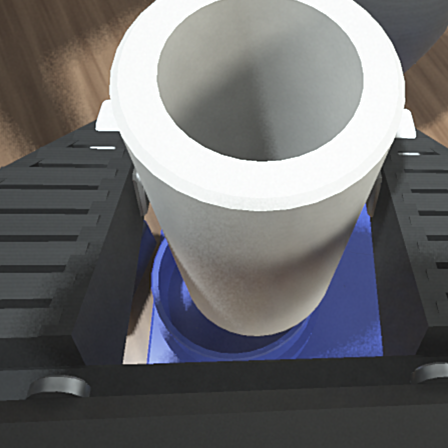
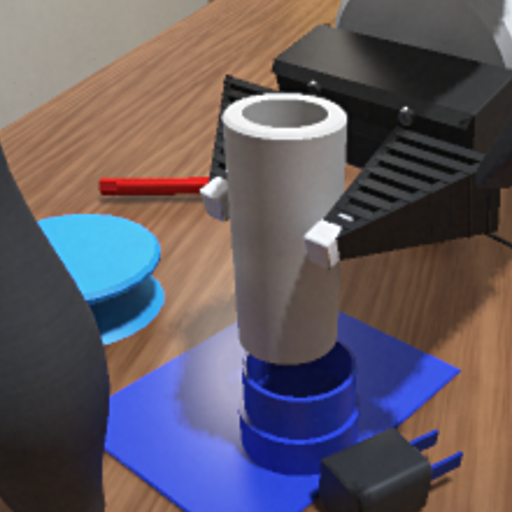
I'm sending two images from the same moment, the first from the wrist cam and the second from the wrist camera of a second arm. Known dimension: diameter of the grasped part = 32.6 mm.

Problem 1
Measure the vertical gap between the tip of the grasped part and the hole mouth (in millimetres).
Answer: 9.5 mm
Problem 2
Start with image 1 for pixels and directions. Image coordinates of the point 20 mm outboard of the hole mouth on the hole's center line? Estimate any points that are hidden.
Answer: (235, 245)
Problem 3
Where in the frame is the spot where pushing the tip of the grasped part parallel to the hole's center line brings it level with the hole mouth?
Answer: (259, 271)
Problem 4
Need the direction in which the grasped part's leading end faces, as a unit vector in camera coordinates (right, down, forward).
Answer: [-0.13, 0.47, 0.87]
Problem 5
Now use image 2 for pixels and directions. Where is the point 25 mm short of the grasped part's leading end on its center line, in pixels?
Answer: (287, 267)
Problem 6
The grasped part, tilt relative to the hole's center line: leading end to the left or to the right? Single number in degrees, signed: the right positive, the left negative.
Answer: 0
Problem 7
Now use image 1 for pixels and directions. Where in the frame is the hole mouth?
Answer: (238, 272)
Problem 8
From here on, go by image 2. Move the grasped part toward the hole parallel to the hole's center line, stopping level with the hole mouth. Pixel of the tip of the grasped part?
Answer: (288, 357)
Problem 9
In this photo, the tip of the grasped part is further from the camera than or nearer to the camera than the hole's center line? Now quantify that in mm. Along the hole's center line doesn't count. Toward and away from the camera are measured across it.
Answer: Further, 3.2 mm
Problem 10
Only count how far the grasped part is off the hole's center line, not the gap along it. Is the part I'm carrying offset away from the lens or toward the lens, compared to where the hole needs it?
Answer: It's offset away from the lens.
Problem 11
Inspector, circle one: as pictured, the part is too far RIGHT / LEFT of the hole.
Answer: Left
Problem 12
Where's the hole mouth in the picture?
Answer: (299, 362)
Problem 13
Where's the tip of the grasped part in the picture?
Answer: (288, 334)
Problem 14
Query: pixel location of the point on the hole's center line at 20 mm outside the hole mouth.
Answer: (299, 312)
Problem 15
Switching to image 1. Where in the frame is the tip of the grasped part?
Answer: (259, 259)
